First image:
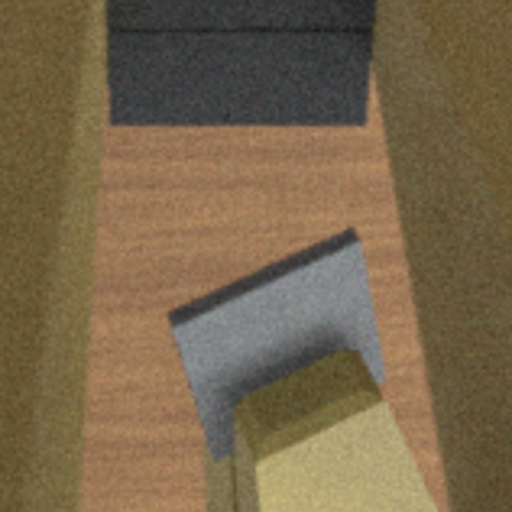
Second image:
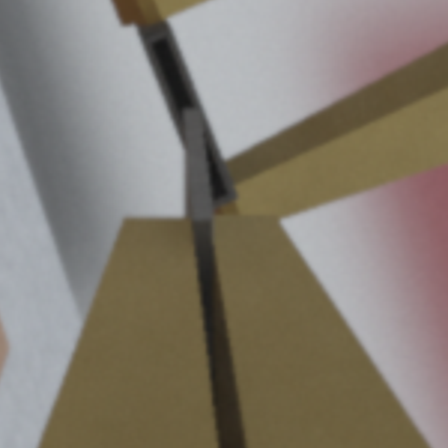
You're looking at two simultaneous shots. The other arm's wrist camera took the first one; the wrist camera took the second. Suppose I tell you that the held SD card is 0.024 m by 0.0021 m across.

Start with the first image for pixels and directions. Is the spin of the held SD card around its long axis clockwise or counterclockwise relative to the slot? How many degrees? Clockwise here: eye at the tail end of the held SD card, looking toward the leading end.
20° clockwise
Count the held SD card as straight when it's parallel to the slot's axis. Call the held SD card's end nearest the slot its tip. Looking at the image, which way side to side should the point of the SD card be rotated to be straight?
Right
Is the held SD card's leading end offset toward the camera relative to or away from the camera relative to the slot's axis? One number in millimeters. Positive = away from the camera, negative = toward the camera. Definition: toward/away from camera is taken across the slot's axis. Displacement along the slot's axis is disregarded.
4.0
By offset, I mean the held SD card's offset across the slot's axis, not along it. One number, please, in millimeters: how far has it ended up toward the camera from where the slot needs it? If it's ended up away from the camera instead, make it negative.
-4.0 mm
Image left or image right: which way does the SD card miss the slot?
Image right
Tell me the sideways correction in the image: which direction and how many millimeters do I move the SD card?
Left, 3.6 mm
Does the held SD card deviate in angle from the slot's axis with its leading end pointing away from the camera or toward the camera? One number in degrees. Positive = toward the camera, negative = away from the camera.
7
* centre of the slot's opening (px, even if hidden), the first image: [237, 110]
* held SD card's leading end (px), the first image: [263, 275]
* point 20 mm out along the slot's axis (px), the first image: [233, 237]
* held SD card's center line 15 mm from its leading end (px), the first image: [280, 343]
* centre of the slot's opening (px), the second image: [189, 118]
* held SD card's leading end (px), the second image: [192, 201]
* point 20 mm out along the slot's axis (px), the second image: [201, 144]
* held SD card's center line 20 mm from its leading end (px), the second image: [199, 275]
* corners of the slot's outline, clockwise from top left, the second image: [150, 42], [166, 36], [228, 194], [212, 201]
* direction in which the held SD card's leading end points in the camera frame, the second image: [-0.02, -0.22, 0.97]
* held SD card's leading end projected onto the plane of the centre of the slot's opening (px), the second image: [175, 153]
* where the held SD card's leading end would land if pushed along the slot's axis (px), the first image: [272, 83]
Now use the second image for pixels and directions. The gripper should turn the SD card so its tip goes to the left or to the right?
So the tip goes to the left.
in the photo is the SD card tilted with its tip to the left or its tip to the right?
right
